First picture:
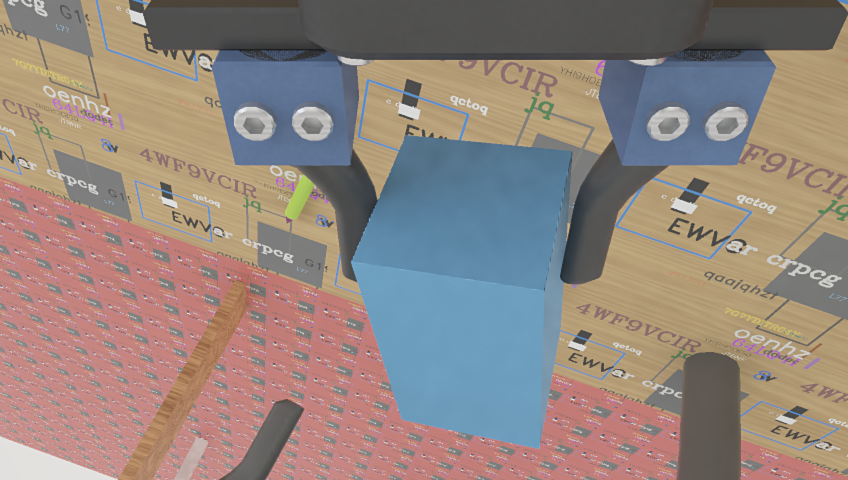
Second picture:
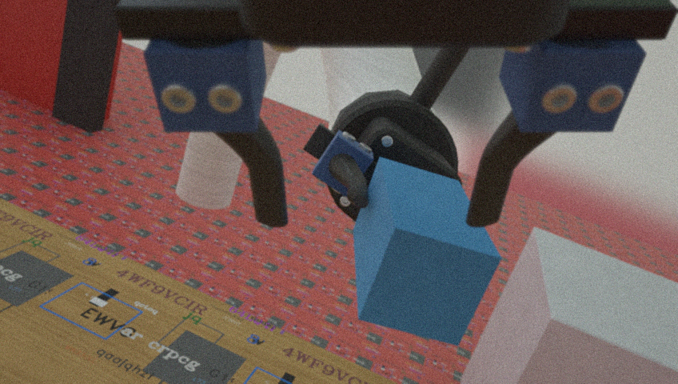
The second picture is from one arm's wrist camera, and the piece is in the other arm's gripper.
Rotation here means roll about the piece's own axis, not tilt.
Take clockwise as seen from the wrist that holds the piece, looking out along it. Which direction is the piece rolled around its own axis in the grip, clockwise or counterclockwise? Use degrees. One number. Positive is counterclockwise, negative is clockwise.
-15.6
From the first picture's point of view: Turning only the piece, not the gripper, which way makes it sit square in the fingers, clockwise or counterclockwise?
counterclockwise
